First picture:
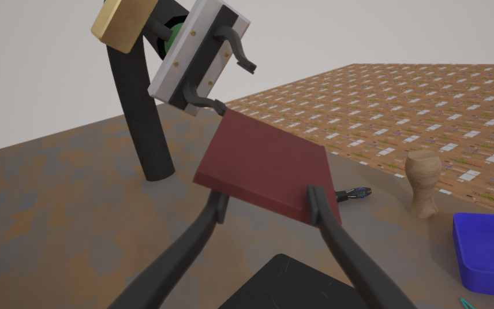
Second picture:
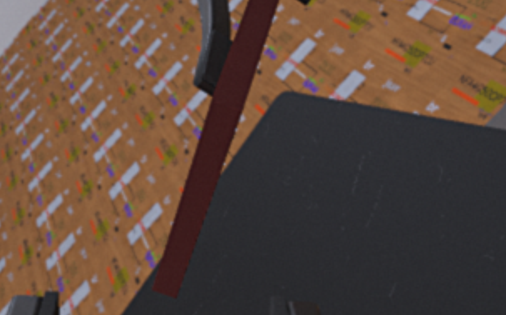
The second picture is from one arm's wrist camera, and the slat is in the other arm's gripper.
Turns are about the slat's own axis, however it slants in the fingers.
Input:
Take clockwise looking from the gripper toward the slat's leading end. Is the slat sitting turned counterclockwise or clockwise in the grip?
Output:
Clockwise

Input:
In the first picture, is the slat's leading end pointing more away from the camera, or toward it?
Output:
Away

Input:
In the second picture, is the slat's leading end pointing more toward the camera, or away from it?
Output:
Toward

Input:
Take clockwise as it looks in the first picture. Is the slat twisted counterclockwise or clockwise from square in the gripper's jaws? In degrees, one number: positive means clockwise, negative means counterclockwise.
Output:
+21
